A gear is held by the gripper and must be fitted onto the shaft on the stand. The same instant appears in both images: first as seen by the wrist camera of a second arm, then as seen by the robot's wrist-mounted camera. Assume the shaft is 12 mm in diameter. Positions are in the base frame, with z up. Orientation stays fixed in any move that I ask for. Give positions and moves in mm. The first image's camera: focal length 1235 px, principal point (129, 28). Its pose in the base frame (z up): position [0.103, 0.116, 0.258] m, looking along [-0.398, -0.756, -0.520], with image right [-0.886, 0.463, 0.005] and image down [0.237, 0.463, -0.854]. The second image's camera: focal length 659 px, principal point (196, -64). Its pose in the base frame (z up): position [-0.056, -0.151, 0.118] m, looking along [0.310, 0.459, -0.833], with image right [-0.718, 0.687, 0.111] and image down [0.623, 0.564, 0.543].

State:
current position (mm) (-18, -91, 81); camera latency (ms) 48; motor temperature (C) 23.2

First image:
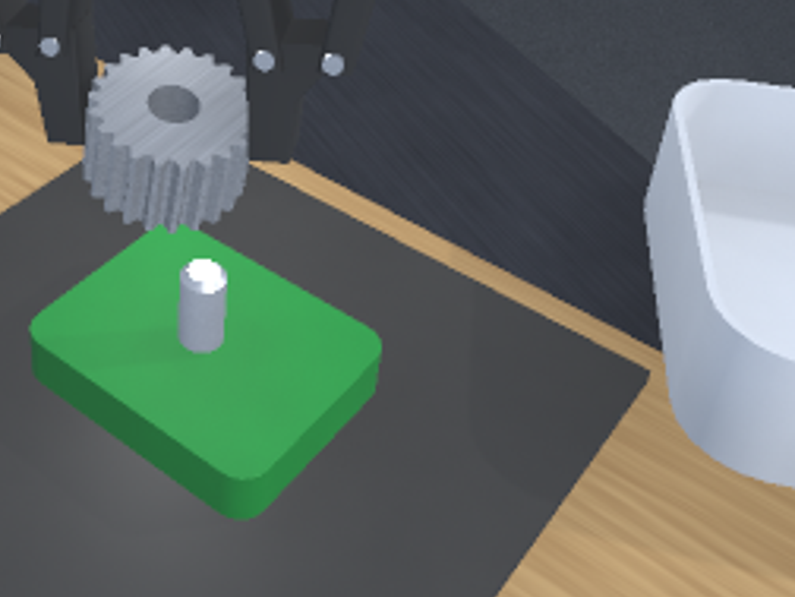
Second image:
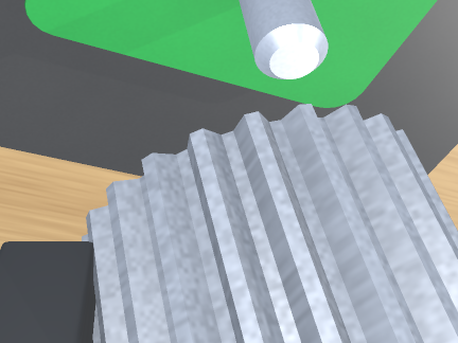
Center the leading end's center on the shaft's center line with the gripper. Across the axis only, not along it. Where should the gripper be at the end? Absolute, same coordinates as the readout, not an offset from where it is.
(-24, -80, 81)
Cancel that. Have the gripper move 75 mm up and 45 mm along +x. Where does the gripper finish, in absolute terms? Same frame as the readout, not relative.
(27, -91, 156)
